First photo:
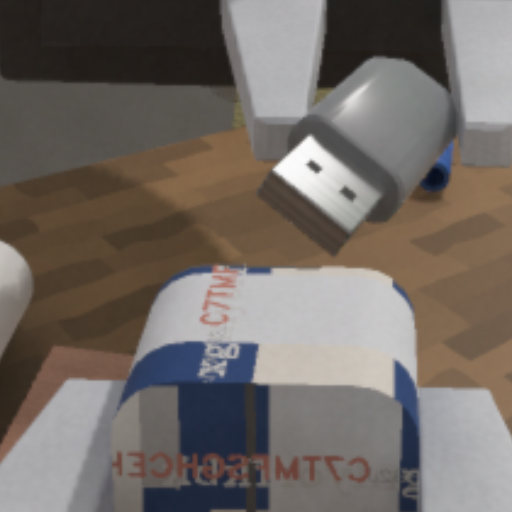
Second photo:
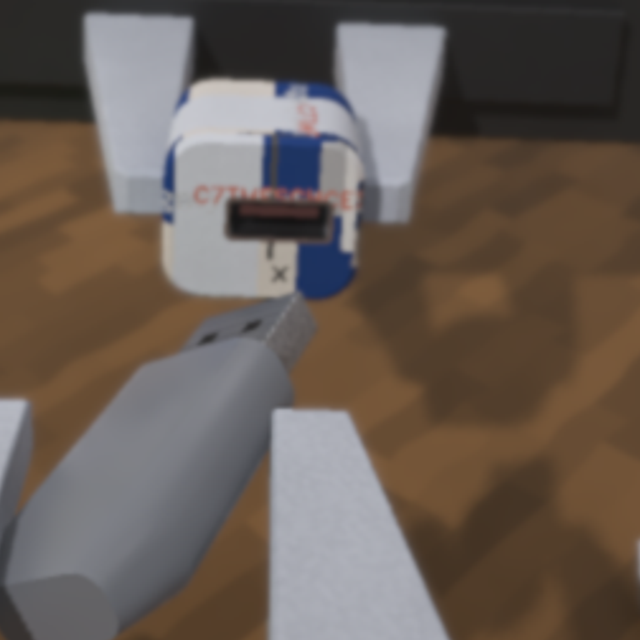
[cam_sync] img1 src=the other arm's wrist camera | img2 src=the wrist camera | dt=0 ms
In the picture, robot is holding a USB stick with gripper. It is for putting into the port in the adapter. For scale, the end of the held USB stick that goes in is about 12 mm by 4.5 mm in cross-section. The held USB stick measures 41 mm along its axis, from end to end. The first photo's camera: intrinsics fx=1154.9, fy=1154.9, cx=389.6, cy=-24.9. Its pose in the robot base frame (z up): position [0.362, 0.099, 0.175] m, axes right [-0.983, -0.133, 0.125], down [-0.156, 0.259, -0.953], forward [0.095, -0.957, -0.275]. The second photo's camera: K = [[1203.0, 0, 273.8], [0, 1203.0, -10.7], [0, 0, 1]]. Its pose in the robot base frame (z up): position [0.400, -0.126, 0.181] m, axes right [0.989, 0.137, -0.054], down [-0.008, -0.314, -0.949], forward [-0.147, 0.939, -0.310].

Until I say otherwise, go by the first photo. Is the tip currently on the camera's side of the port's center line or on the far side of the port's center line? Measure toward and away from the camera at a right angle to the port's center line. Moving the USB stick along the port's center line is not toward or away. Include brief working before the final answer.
The first photo: tip at [302, 213], port at [262, 361]
The second photo: tip at [261, 322], port at [279, 220]
Let g be the gap along the axis, d the offset away from the first photo's camera, and s the offset to the right in the first photo
s ≈ 1.8 mm
In the first photo it looks 16.8 mm out along the axis: 0.59 g - 0.81 d + 0.01 s = 16.8
In the second photo it looks 10.2 mm out along the axis: 0.47 g + 0.88 d + 0.07 s = 10.2
Solving: g = 25.5 mm, d = -2.2 mm
So: camera's side
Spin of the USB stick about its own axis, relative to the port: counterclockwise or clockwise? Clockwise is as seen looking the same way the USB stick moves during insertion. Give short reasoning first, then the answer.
Across its tip, its midline runs from [262, 182] to [342, 246]
Matched to the port, that would run from [256, 203] to [349, 224]
So it's rolled about 30° counterclockwise
So: counterclockwise
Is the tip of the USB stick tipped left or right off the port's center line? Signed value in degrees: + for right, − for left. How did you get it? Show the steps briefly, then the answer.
Tip at [302, 213]
30 mm back along its center line: [393, 118]
If it were straight, that would be at [317, 110]
The difference has a component of 76.0 px right
At about 7.1 px/mm, that's 76.0 / 7.1 = 10.7 mm
Its tail end leans asin(10.7 / 30) = 21° that way, so its tip points left
So: -21
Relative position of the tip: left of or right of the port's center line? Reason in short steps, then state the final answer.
Tip at [302, 213], port at [262, 361]
Gap along the axis ≈ 25.6 mm
Pushed straight in, it lands at [283, 345]
Its miss has a component of 18.4 px right
Scale that way ≈ 10.46 px/mm
Offset = 18.4 / 10.46 = 1.8 mm
So: right
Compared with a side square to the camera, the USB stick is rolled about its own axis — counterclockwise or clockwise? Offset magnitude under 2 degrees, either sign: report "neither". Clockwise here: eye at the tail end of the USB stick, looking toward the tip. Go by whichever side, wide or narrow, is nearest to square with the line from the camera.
clockwise
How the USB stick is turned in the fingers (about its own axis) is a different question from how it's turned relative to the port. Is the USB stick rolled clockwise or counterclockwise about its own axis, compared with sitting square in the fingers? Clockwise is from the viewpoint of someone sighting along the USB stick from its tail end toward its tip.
counterclockwise
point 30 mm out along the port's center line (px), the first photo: [287, 209]
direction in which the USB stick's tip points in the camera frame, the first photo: [-0.36, 0.26, -0.90]
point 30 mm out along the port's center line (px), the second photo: [280, 365]
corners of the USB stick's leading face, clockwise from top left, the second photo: [204, 317], [300, 288], [320, 328], [223, 355]
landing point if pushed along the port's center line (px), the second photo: [263, 205]
